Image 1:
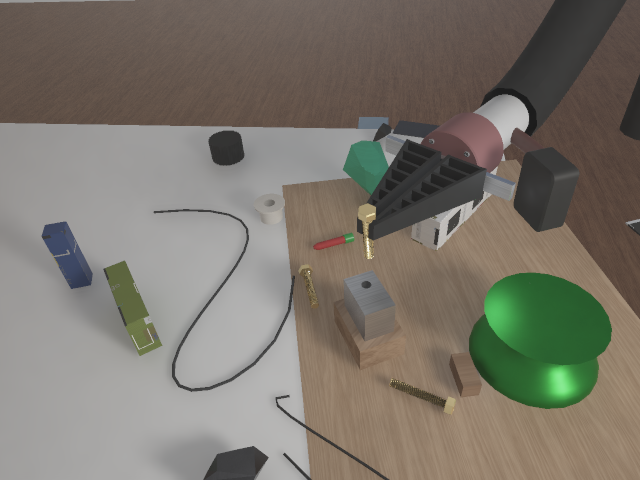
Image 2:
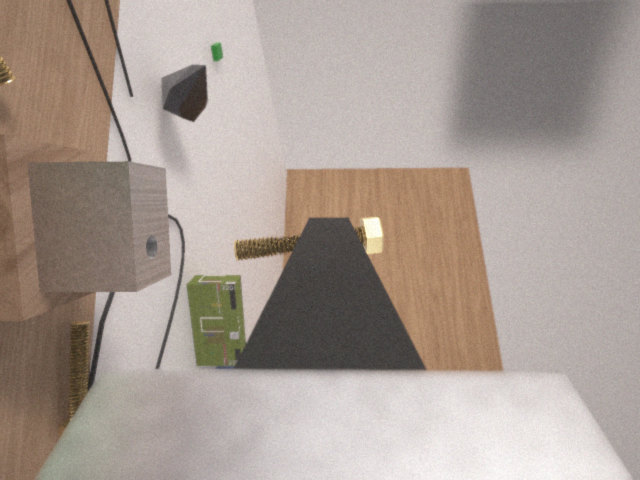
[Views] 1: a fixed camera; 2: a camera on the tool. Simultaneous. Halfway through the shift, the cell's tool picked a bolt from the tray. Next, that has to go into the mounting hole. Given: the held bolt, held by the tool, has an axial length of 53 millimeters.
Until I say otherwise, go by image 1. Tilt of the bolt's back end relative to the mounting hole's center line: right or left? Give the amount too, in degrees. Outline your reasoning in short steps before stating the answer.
Tip at [368, 255]
50 mm back along its center line: [367, 212]
If it were straight, that would be at [369, 206]
The difference has a component of 2.3 px left
At about 1.37 px/mm, that's 2.3 / 1.37 = 1.7 mm
Its back end leans asin(1.7 / 50) = 2° that way, so its tip points right
Answer: Left, 2 degrees
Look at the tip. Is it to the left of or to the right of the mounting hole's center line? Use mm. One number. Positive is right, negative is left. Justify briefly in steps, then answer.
Tip at [368, 255], mounting hole at [366, 284]
Gap along the axis ≈ 31.7 mm
Pushed straight in, it lands at [368, 283]
Its miss has a component of 2.0 px right
Scale that way ≈ 1.19 px/mm
Offset = 2.0 / 1.19 = 1.7 mm
Answer: 1.7
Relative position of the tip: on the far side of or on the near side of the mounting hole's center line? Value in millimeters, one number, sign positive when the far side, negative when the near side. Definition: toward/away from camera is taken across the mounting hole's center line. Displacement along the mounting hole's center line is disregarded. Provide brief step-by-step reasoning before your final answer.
Image 1: tip at [368, 255], mounting hole at [366, 284]
Image 2: tip at [235, 250], mounting hole at [151, 247]
Let g be the gap along the axis, d the offset away from image 1's camera, and s the offset to the right in image 1
s ≈ 1.7 mm
In image 1 it looks 23.2 mm out along the axis: 0.69 g + 0.73 d = 23.2
In image 2 it looks 27.5 mm out along the axis: 0.9 g - 0.14 d - 0.42 s = 27.5
Solving: g = 31.6 mm, d = 1.9 mm
Answer: 1.9
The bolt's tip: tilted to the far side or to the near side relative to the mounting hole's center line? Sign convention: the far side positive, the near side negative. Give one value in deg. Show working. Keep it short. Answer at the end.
If it were straight, the bolt would be seen about 47° from end-on
It's seen about 39° from end-on
Its back end leans 47 - 39 = 8° to the near side, so its tip points to the far side
Answer: 8
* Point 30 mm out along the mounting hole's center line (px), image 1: [366, 258]
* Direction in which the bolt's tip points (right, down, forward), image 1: [0.10, 0.66, 0.75]
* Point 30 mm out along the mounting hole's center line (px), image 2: [232, 246]
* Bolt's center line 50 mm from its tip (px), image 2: [372, 234]
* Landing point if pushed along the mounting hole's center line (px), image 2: [148, 250]
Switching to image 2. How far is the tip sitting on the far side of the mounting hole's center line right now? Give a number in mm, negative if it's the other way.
-2.2
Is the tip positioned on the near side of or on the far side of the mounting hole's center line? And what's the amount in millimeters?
Near side, 2.2 mm
